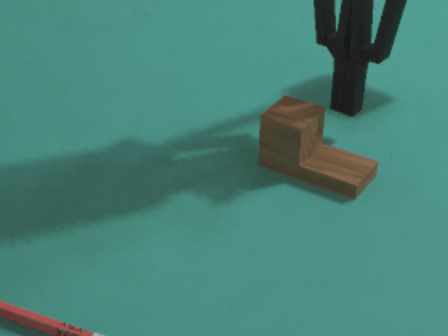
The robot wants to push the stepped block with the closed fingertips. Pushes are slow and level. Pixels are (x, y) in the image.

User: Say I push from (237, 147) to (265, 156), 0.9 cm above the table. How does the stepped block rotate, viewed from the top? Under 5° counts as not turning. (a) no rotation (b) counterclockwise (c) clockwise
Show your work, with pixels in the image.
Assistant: In the image, it goes mostly right.
The center of mass is at (304, 146). Projected to the push's height, it's at (304, 154).
The push's line passes below the center of mass.
Pushing right, below the center of mass, turns it counterclockwise.
Answer: b
